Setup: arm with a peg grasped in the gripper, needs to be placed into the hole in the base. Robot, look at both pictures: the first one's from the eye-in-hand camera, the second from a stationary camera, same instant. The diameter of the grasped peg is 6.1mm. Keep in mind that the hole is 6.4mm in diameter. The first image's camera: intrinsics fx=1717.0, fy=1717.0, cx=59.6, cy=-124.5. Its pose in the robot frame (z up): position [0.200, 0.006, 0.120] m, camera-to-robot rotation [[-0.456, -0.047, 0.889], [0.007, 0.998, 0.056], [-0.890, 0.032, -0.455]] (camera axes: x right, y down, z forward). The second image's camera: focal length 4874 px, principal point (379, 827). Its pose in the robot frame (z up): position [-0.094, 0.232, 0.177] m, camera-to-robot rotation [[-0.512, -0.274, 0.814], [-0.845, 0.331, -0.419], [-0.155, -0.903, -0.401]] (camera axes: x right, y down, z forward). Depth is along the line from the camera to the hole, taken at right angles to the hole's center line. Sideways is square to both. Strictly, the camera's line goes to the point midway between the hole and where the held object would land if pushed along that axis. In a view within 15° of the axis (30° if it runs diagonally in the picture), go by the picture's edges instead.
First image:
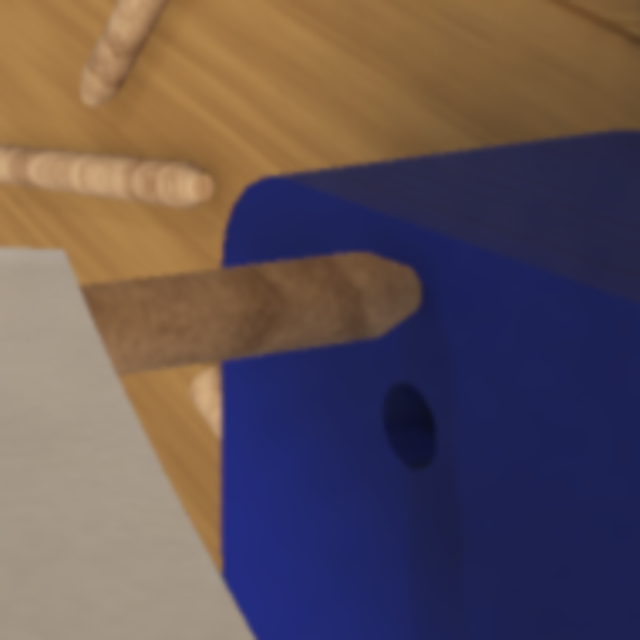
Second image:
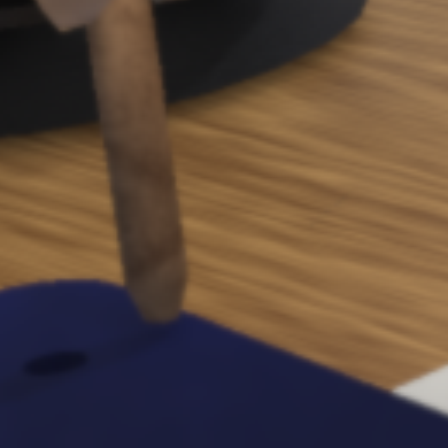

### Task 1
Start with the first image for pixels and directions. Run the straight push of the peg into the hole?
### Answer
Not yet. Move the peg 9.4 mm down in the image and 5.7 mm away from the camera. Then slide it straight in.
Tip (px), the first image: (406, 289)
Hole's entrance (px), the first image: (409, 425)
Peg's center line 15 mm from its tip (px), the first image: (233, 312)
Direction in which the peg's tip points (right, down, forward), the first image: [0.89, 0.01, 0.46]
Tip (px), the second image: (162, 317)
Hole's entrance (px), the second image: (55, 363)
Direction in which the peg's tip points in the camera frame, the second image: [0.12, 0.91, 0.39]
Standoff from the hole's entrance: 1.5 mm
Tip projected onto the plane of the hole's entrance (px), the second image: (164, 332)
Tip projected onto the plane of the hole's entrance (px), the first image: (422, 286)
